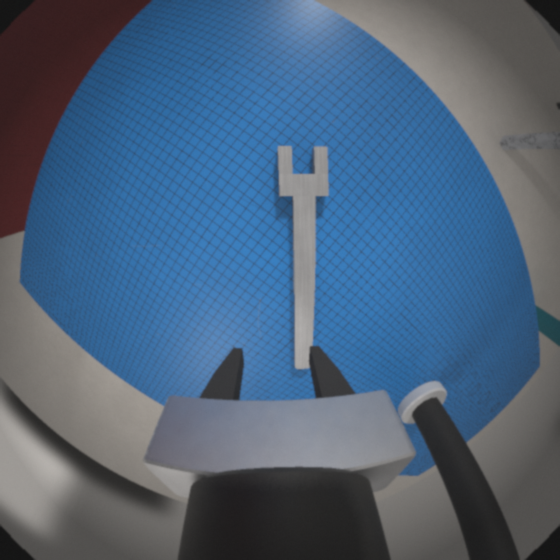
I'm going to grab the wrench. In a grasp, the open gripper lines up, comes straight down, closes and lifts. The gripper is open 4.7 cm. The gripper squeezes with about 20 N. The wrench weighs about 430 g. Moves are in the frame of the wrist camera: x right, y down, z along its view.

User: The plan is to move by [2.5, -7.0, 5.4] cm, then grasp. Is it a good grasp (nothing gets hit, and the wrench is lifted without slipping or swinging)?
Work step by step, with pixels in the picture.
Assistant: Open fingertips: [278, 262] and [328, 261]
Their height above the table: 0.6 cm
Way in: clear.
The fingers overlap it by 0.5 cm from their tips.
Width at the pads: 1.8 cm
Once gripped, the pads press on it head-on.
Weight: about 430 g
Center of mass: [304, 261], 0.0 cm horizontally from the middle of where it's gripped
The pads can hold that.
Answer: Yes

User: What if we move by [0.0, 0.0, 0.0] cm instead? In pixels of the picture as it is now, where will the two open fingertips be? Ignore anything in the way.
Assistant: [243, 355] and [309, 354]

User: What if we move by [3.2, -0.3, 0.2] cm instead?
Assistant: [288, 351] and [351, 347]

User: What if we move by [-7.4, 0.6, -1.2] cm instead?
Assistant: [145, 360] and [202, 365]
